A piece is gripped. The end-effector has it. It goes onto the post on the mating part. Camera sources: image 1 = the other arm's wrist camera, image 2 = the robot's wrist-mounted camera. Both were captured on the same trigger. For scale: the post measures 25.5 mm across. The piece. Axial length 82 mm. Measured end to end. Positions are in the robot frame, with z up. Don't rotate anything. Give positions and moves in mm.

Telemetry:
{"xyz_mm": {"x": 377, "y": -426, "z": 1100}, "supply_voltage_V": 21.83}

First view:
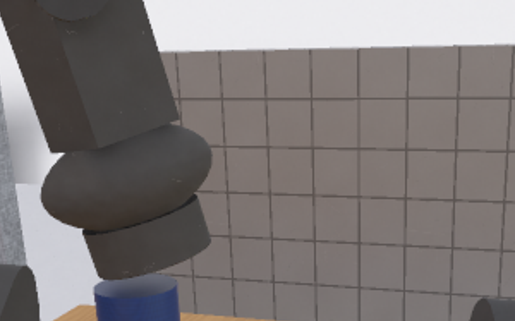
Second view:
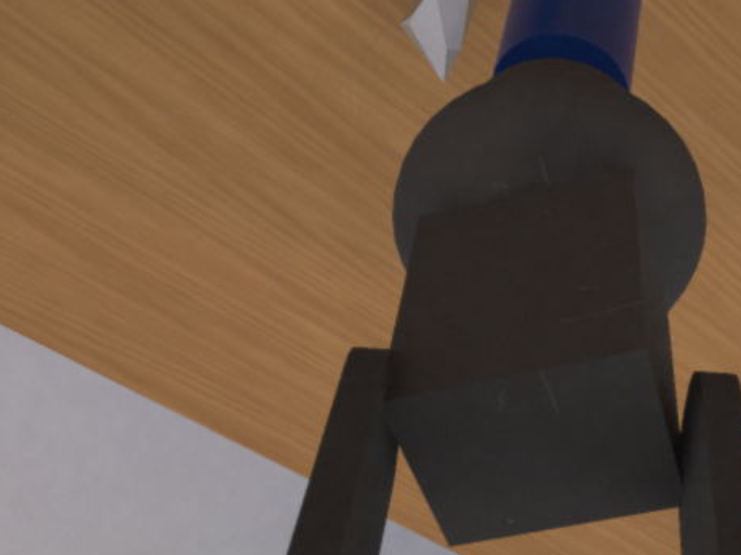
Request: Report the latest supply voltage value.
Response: 21.83 V

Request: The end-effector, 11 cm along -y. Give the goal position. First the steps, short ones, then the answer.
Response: Now at {"x": 377, "y": -426, "z": 1100}
Move by {"x": 0, "y": -110, "z": 0}
x: 377 + 0 = 377
y: -426 - 110 = -536
z: 1100 + 0 = 1100
Answer: {"x": 377, "y": -536, "z": 1100}
